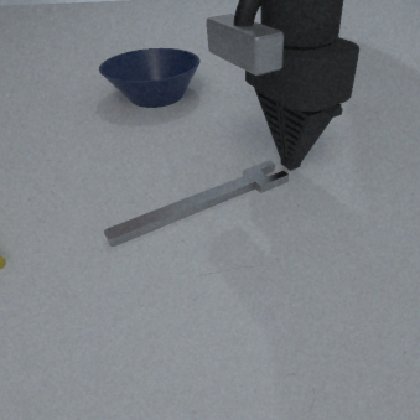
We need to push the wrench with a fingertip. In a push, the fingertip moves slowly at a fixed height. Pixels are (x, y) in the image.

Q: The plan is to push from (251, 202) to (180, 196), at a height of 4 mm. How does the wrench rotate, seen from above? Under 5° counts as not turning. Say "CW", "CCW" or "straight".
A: straight
